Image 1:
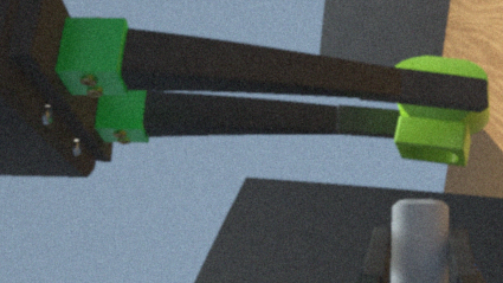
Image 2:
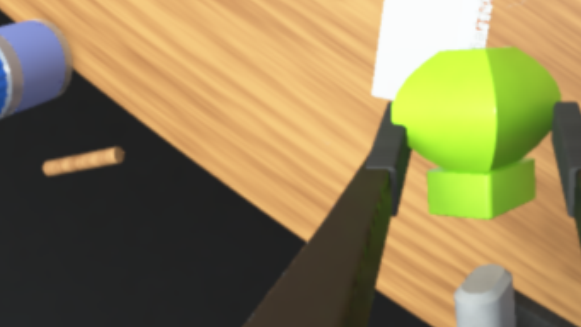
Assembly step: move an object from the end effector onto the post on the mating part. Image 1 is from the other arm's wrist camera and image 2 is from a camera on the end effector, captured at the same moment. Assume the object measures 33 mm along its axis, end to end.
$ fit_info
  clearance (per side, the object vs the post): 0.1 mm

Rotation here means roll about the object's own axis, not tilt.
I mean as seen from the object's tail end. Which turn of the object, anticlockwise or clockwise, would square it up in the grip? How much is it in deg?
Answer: 28° anticlockwise
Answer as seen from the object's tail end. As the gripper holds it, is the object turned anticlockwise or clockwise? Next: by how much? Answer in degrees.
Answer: 28° clockwise
